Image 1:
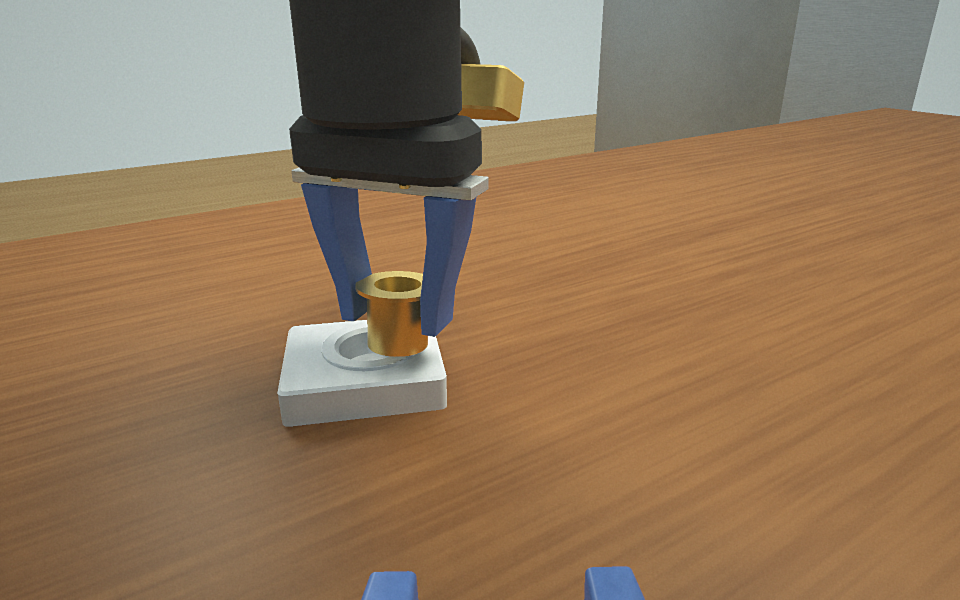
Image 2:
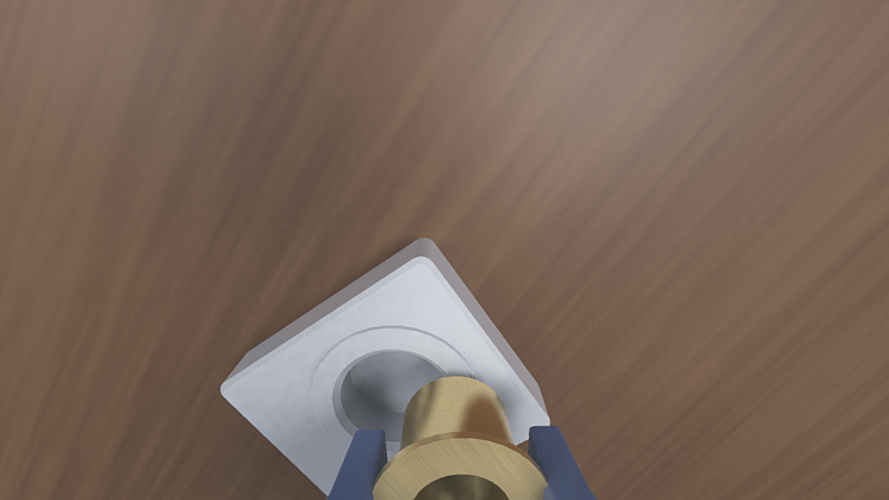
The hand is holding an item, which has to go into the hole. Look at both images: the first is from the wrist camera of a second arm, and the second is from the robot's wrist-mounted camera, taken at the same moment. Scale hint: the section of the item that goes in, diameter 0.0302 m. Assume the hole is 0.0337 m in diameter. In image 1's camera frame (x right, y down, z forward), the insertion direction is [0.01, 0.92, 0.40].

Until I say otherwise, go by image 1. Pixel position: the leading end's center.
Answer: [398, 343]

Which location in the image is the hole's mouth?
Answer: [371, 342]

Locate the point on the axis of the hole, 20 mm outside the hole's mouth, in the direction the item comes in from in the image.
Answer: [368, 308]

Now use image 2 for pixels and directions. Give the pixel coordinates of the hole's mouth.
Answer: [394, 403]

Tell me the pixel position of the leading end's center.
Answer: [455, 422]

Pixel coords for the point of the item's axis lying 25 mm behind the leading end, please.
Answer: [459, 491]

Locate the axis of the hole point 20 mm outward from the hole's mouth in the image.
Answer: [385, 456]

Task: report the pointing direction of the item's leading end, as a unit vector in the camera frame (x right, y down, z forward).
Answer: [-0.01, -0.25, 0.97]

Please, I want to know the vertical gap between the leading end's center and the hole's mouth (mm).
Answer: 4.7 mm

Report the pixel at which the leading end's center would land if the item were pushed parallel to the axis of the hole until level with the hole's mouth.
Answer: [454, 410]

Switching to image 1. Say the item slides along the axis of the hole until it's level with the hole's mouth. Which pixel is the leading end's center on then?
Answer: [398, 351]

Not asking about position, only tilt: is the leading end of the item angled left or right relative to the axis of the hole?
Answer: Left

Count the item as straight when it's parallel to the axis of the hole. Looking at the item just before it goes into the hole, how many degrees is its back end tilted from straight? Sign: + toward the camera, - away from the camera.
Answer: -3°

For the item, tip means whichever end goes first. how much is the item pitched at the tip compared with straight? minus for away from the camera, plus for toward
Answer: +3°

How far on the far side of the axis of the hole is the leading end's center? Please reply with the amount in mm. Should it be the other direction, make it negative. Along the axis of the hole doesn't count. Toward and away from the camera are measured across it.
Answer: -12.4

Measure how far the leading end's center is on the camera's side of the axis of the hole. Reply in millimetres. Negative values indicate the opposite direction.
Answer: 12.4

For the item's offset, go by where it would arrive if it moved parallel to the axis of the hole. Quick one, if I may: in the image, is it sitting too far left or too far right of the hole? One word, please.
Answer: right
